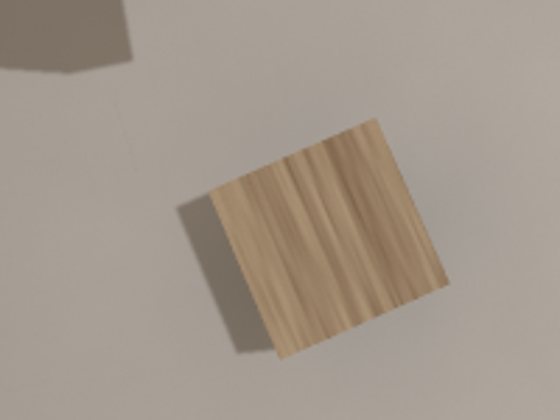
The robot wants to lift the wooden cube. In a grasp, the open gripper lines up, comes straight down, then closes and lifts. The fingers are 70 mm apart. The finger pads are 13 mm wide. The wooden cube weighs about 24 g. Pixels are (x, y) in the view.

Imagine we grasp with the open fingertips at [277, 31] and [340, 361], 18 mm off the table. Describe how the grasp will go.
It's held firmly, and lifts cleanly.
